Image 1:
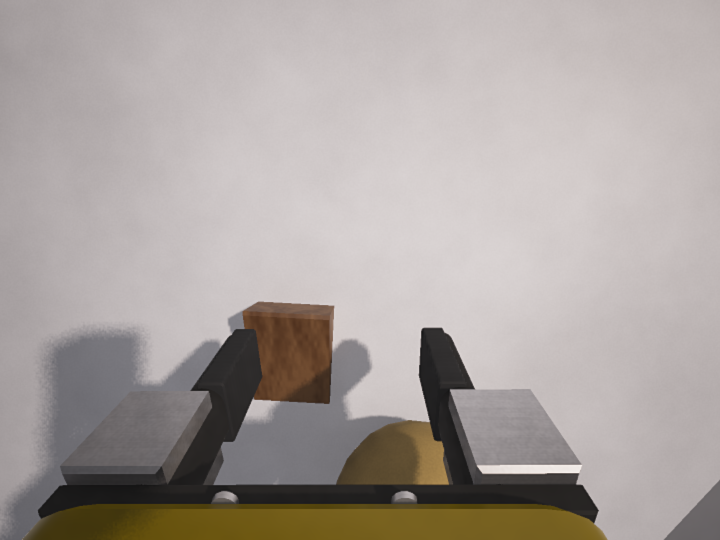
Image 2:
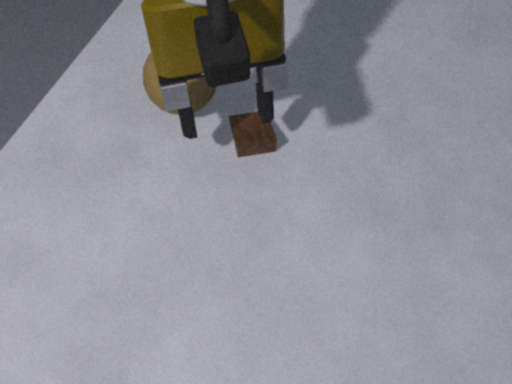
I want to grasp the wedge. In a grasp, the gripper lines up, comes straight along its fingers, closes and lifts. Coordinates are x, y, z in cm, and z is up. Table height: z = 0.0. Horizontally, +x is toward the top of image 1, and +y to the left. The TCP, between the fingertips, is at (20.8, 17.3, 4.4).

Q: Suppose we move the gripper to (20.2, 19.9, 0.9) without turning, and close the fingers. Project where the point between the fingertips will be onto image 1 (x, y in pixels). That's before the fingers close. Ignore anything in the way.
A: (289, 341)

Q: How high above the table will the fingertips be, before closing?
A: 0.9 cm

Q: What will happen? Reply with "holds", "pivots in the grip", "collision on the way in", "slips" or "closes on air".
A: holds
